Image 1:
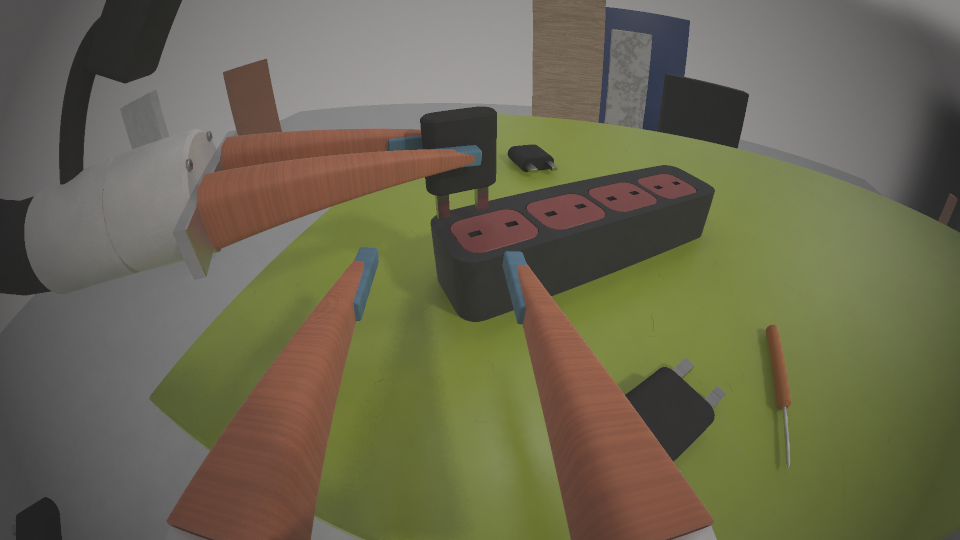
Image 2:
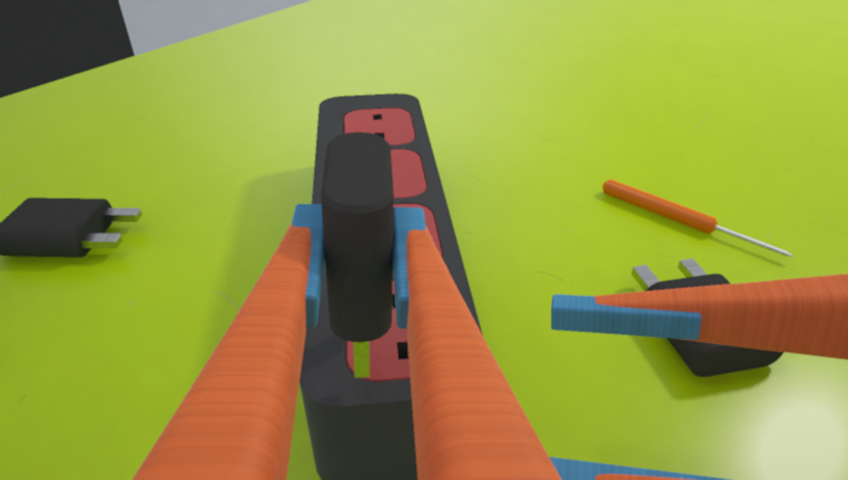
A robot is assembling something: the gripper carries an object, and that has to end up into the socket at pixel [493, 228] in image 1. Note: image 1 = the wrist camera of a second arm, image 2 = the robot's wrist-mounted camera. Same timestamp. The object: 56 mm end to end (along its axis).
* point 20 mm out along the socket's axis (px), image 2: [400, 274]
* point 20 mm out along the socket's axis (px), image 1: [493, 195]
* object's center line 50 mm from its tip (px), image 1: [459, 124]
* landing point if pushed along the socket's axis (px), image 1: [463, 223]
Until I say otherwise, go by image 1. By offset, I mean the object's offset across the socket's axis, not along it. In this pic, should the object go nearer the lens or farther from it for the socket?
Nearer
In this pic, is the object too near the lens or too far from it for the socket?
Too far
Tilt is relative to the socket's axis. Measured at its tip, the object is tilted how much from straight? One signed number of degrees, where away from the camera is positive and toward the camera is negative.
+2°
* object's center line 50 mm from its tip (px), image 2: [358, 187]
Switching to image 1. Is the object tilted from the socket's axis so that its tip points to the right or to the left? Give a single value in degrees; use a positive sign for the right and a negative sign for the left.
-1
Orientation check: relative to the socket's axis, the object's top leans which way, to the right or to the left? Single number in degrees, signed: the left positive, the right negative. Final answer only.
-1
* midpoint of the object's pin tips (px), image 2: [362, 340]
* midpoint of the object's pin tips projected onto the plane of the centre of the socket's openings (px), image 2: [364, 357]
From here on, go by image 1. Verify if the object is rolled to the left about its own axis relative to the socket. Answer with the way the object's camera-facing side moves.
yes
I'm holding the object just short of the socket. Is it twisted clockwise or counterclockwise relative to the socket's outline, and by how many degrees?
Clockwise, 2 degrees.
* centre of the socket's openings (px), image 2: [402, 324]
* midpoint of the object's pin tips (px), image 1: [462, 212]
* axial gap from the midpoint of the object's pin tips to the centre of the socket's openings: 7.2 mm
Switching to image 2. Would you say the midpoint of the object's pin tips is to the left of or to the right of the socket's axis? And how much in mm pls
left, 12.0 mm
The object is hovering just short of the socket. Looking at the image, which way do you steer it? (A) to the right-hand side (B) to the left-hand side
A
